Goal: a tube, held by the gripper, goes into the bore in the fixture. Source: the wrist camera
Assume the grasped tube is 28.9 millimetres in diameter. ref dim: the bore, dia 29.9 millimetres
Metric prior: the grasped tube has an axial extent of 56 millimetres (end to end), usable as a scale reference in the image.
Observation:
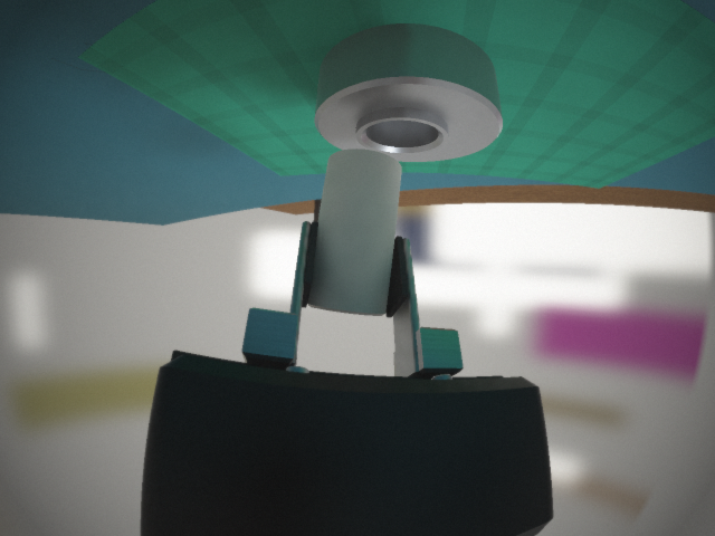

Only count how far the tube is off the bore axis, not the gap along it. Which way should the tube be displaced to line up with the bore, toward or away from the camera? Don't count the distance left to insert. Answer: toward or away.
away

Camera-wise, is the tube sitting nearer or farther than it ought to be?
nearer

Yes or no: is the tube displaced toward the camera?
Yes

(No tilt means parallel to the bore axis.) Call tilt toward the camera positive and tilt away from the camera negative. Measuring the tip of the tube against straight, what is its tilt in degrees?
-6°

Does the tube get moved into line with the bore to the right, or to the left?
right

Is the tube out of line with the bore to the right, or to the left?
left

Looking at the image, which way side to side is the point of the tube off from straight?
Right

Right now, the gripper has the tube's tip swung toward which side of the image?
Right
